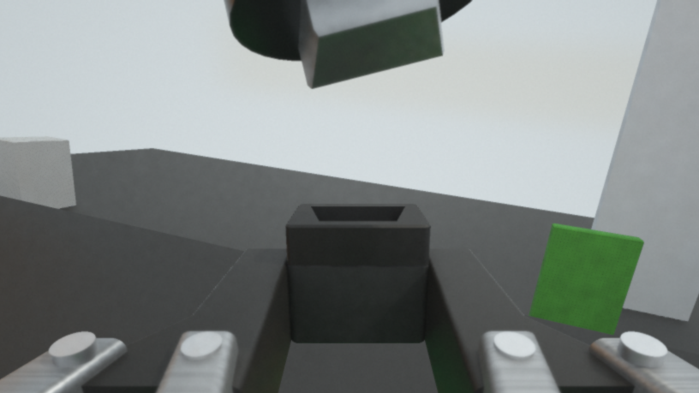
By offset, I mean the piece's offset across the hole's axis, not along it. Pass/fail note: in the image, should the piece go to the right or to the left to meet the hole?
To the left
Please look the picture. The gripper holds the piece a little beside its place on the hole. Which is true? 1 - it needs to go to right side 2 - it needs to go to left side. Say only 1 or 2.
2
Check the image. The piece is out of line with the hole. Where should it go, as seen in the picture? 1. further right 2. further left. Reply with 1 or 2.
2
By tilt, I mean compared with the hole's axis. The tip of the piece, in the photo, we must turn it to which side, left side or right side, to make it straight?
left
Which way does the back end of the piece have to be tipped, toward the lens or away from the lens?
Toward the lens
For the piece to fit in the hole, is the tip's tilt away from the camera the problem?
No
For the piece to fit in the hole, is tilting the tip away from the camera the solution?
Yes
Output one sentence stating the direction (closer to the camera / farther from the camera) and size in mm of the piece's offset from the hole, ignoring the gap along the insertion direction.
The piece is 22 mm closer to the camera.
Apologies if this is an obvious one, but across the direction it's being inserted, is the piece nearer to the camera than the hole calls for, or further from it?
nearer
